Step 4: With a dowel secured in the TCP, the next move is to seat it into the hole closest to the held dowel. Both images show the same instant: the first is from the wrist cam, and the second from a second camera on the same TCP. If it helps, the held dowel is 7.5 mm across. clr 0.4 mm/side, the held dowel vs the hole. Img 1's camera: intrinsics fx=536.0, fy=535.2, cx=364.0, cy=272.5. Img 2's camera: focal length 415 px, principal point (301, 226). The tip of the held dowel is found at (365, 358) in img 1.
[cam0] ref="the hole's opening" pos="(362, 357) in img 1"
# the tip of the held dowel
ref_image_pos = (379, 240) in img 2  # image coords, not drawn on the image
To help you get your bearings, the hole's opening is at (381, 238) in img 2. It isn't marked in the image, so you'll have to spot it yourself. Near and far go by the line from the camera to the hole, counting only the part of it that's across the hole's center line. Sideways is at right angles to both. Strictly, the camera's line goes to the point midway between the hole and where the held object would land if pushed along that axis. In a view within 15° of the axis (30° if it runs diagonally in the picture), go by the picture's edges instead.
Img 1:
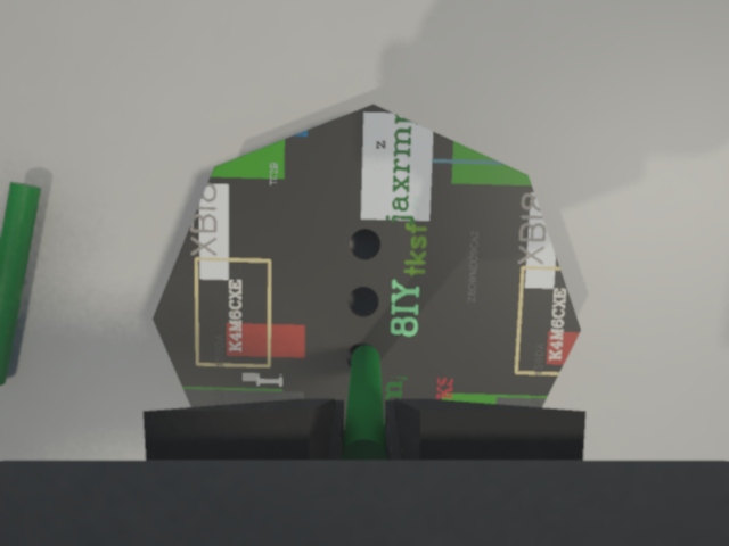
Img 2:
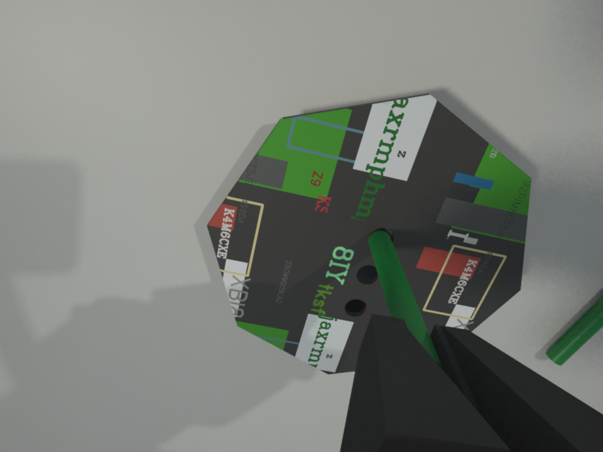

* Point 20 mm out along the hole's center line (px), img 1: (361, 380)
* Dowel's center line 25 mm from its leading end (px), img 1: (365, 390)
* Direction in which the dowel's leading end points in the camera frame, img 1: [0.01, -0.12, 0.99]
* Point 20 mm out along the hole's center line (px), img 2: (392, 270)
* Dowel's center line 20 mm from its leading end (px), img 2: (390, 273)
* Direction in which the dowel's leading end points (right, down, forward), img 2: [-0.01, -0.46, 0.89]
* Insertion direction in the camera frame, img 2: [0.00, -0.46, 0.89]
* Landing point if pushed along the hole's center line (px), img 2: (378, 238)
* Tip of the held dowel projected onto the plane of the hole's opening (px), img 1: (365, 357)
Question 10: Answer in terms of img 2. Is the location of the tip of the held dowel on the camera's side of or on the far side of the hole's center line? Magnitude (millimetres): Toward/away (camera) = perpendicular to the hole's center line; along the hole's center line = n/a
Camera's side, 0.5 mm
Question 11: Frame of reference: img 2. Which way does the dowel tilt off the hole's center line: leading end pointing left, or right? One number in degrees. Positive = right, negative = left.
0
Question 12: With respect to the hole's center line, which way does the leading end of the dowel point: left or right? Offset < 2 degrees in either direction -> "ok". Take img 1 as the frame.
ok
